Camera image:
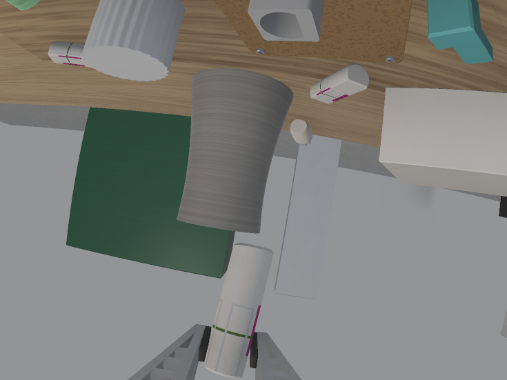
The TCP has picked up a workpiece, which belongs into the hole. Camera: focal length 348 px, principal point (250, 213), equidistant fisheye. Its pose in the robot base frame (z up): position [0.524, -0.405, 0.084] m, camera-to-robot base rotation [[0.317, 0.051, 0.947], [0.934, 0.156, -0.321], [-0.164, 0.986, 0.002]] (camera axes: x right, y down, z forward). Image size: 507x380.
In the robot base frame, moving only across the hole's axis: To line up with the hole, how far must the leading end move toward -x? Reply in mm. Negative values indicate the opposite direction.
12.2

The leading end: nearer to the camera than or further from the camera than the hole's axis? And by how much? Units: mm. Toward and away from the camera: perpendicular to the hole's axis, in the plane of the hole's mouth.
11.9 mm further

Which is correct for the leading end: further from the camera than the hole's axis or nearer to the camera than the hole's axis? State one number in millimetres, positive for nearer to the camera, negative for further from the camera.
-11.9

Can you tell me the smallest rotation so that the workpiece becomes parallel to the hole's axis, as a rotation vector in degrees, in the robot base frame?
[-1, 13, 0]

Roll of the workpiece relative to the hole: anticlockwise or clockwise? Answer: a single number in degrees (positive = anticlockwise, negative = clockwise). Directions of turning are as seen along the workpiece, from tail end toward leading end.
-20

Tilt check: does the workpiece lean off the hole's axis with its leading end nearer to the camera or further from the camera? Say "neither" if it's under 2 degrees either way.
Further

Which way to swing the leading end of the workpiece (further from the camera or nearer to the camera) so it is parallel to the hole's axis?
Nearer

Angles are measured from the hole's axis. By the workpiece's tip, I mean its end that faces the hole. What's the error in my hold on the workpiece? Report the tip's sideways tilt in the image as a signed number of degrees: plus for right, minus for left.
4°

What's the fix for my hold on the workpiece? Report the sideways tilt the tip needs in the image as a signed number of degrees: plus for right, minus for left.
-4°

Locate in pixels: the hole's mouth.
(285, 26)

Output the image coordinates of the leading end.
(258, 248)

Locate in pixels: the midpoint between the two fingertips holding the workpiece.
(230, 334)

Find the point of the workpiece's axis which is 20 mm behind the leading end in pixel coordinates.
(242, 312)

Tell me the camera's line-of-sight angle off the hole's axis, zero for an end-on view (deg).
59

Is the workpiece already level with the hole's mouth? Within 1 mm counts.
No

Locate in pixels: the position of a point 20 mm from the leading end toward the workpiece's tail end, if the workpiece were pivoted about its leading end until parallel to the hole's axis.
(247, 310)

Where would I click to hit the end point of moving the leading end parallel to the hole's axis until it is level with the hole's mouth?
(291, 45)
